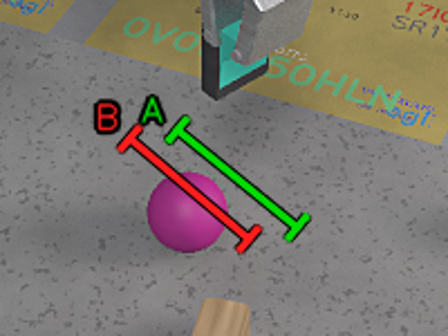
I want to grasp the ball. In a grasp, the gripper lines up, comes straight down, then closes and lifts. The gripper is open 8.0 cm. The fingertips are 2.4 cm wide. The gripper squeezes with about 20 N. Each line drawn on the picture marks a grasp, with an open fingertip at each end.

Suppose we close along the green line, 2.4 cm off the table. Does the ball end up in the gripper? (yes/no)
no
